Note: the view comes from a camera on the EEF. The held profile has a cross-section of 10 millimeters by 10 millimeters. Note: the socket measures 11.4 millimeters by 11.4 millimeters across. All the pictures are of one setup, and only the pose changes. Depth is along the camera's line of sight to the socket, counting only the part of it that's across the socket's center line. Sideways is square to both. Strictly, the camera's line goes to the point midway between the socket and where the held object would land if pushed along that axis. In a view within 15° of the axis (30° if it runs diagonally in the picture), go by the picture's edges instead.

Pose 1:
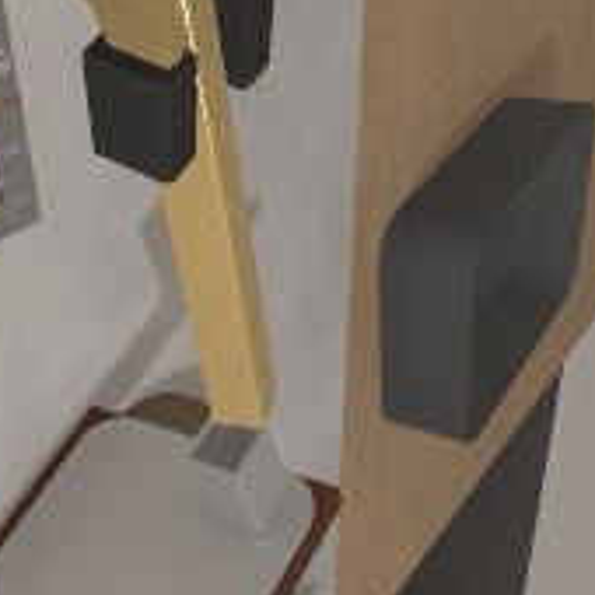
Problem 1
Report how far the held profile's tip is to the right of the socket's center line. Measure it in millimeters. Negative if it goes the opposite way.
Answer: +6
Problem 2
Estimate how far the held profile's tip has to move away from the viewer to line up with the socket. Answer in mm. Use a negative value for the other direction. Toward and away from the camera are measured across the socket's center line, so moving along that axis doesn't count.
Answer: +13
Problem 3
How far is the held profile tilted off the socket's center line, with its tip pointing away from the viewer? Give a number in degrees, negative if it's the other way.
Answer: -7
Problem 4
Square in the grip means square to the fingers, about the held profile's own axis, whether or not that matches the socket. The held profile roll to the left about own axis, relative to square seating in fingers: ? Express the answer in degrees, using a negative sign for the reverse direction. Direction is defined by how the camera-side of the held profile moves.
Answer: -16
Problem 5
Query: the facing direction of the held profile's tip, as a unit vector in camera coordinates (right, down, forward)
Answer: [0.18, 0.73, 0.66]

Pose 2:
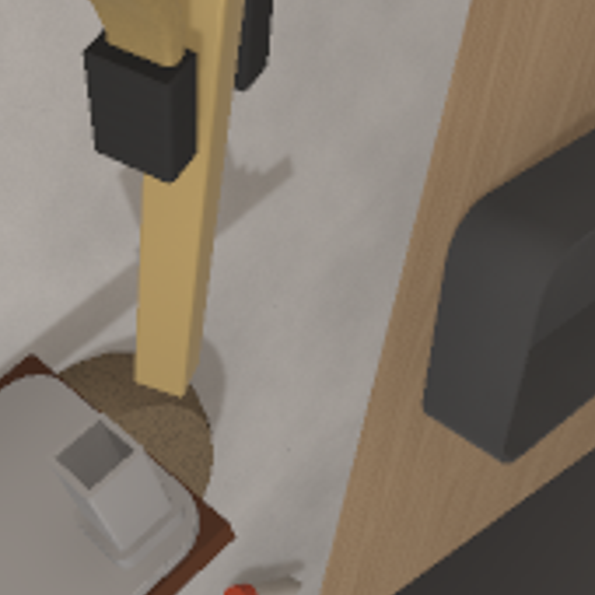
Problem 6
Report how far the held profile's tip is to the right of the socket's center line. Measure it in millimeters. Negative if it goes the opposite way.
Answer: +20
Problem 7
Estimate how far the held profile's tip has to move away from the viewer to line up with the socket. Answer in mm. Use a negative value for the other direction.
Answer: -7
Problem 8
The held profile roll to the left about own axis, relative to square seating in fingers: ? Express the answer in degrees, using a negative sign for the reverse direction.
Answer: -11
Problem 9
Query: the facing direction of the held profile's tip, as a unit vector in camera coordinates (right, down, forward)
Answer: [-0.08, 0.60, 0.80]

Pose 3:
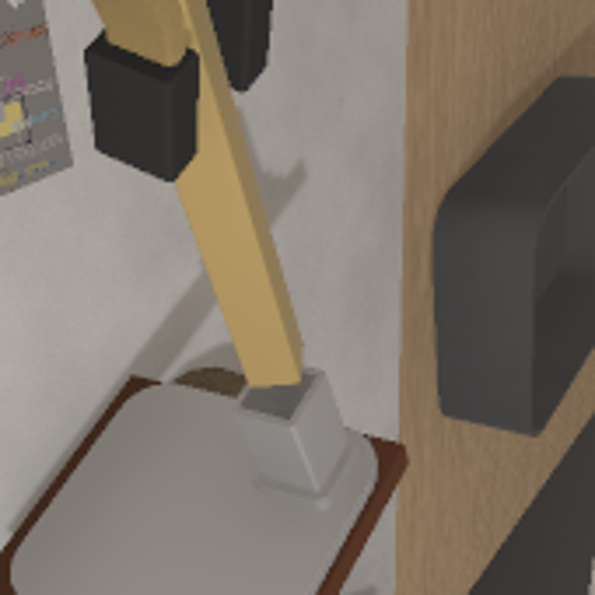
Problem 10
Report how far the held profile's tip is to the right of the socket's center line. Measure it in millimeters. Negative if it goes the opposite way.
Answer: +2
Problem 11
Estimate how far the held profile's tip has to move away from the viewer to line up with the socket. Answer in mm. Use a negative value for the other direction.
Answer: -2
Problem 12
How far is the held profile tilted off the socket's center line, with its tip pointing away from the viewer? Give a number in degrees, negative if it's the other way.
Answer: +3
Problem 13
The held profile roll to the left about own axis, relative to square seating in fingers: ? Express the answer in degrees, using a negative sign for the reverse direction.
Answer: -24
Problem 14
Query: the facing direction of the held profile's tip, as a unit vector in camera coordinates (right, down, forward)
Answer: [0.28, 0.60, 0.75]

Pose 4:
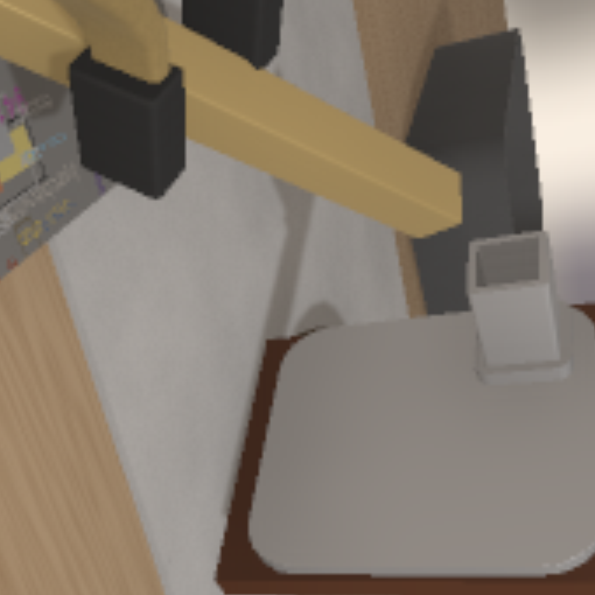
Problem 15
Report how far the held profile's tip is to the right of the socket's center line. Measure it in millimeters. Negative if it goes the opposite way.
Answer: -10
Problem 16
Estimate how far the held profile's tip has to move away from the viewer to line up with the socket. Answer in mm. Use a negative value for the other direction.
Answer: -4
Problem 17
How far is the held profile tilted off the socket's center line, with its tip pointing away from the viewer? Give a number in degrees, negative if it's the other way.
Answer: +21
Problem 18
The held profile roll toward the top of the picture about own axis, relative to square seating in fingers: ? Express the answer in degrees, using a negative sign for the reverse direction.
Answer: +9
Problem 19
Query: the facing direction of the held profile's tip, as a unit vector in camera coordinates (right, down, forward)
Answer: [0.76, 0.14, 0.63]

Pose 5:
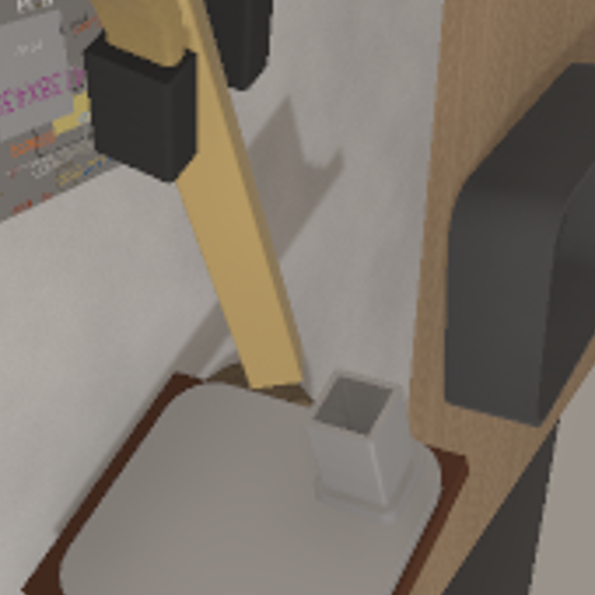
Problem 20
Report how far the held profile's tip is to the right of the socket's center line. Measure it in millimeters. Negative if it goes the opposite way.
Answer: -12
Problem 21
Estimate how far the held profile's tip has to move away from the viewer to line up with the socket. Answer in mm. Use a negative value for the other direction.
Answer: -8
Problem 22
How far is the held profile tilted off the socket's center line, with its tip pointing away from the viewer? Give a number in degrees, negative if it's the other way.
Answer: 0
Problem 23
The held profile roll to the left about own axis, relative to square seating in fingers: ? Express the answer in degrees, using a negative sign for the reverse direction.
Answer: -29
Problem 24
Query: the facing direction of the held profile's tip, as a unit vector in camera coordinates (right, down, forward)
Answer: [0.28, 0.60, 0.75]

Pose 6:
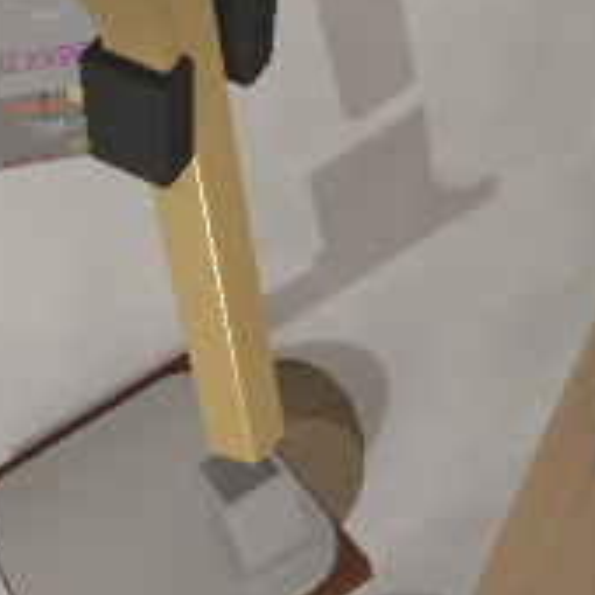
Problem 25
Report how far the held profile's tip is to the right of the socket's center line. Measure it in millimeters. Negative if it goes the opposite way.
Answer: +3
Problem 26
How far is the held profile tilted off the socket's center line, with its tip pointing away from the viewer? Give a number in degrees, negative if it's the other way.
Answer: -16
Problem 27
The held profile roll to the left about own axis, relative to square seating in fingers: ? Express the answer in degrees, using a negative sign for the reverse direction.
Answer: -1
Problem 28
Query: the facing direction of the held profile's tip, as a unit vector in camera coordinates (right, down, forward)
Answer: [0.19, 0.82, 0.53]

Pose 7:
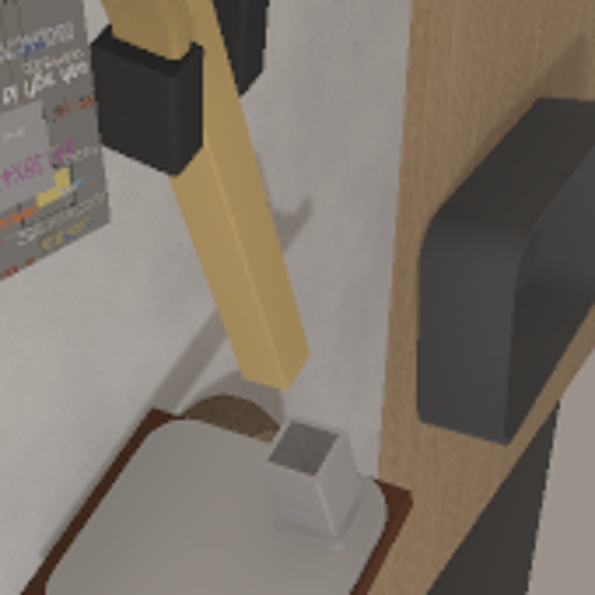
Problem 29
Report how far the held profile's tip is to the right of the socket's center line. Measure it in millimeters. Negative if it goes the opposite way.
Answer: 0
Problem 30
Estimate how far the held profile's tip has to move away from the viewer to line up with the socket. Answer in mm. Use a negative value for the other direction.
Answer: 0
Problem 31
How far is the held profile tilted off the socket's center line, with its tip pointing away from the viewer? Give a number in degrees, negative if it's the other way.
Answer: 0
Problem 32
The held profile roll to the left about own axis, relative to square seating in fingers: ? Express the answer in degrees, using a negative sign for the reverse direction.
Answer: 0
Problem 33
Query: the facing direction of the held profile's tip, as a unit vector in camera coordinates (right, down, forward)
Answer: [0.28, 0.60, 0.75]

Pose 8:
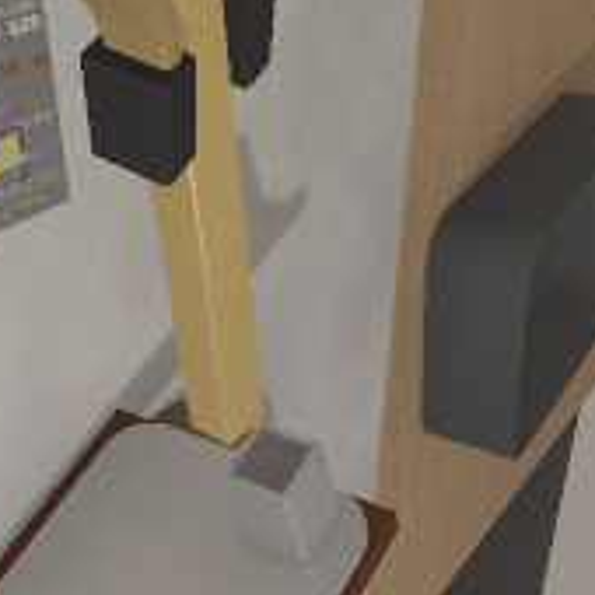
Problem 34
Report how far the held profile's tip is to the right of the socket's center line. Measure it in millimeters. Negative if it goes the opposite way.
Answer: -5
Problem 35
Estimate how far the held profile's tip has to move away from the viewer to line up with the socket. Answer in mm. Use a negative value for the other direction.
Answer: -5
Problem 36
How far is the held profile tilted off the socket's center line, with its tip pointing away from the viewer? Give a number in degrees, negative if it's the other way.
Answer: -8
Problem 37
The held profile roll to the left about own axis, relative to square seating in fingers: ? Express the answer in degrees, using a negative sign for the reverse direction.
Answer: +11
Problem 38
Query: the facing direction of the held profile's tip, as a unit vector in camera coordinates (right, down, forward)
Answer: [0.13, 0.76, 0.63]
